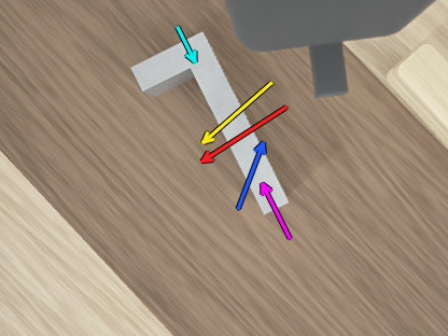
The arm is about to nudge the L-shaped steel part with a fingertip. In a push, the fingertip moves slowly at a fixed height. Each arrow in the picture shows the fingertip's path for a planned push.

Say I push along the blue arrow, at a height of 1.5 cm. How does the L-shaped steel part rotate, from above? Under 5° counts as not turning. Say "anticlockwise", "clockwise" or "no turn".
anticlockwise
